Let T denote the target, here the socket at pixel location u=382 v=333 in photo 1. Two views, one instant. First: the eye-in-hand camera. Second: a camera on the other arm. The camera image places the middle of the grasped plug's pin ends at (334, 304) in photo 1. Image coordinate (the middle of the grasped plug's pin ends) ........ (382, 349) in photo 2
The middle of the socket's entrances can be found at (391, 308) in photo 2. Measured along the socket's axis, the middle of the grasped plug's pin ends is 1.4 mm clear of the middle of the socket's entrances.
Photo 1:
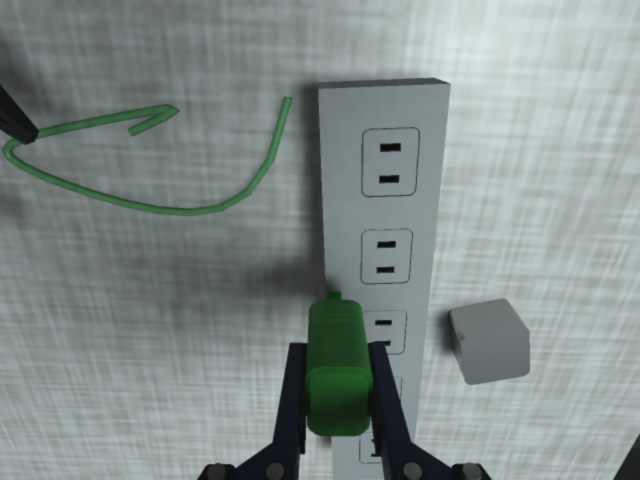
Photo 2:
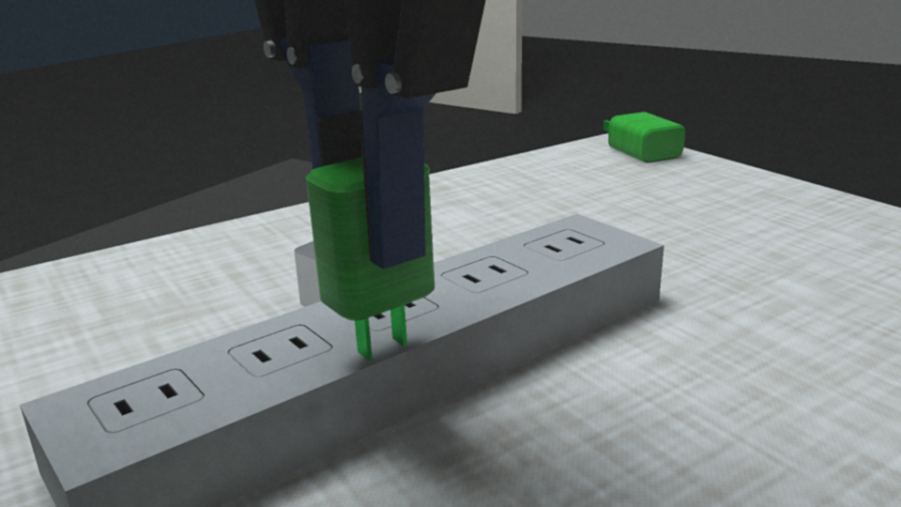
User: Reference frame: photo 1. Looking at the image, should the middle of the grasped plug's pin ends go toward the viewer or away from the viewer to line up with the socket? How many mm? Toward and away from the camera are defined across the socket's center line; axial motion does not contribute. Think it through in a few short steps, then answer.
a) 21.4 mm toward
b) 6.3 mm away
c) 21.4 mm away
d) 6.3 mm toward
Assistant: Photo 1: tip at (334, 304), socket at (382, 333)
Photo 2: tip at (382, 349), socket at (391, 308)
Let g be the gap along the axis, d the offset away from photo 1's camera, and s the offset to the right in photo 1
s ≈ -21.1 mm
In photo 1 it looks -16.7 mm out along the axis: 0.65 g + 0.76 d + 0.06 s = -16.7
In photo 2 it looks -3.4 mm across the axis (right is positive): 0.78 d - 0.63 s = -3.4
Solving: g = 1.3 mm, d = -21.4 mm
Final answer: c
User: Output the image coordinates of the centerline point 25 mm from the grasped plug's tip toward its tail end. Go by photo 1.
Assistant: (335, 339)
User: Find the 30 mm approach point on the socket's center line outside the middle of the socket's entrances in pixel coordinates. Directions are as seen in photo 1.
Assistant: (392, 380)
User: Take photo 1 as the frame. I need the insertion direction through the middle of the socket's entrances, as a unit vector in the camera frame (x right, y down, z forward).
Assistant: [0.00, -0.45, 0.89]
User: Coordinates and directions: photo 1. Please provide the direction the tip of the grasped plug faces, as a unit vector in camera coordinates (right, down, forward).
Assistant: [0.00, -0.44, 0.90]
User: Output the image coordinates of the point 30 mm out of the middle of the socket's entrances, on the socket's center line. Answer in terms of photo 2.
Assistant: (386, 227)
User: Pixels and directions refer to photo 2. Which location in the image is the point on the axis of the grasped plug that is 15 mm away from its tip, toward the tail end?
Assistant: (379, 306)
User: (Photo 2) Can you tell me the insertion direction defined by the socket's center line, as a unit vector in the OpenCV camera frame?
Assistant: [0.02, 0.91, 0.41]
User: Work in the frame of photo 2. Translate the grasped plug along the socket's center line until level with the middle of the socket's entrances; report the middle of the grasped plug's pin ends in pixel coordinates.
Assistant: (383, 353)
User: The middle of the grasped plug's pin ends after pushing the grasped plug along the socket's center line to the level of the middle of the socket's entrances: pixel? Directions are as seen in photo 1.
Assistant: (334, 302)
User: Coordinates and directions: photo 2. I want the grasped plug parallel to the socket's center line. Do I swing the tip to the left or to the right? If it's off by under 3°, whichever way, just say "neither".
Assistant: neither
